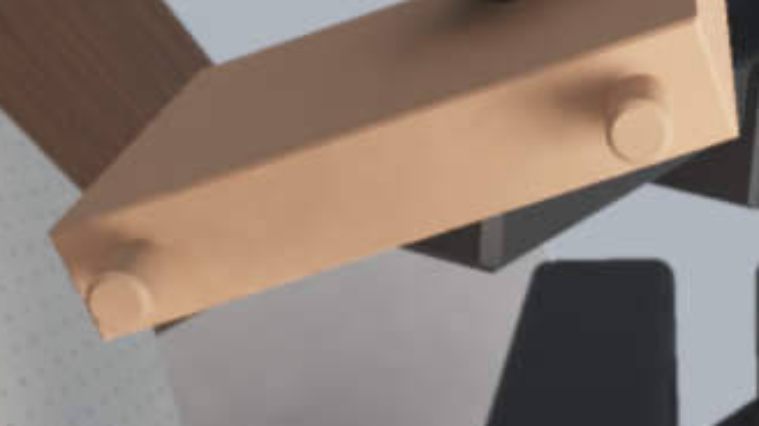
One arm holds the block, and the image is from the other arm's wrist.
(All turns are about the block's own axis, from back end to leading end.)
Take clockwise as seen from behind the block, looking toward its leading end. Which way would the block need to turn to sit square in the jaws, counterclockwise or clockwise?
counterclockwise
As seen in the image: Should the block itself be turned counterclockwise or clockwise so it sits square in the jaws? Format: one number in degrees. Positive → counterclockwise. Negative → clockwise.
-24
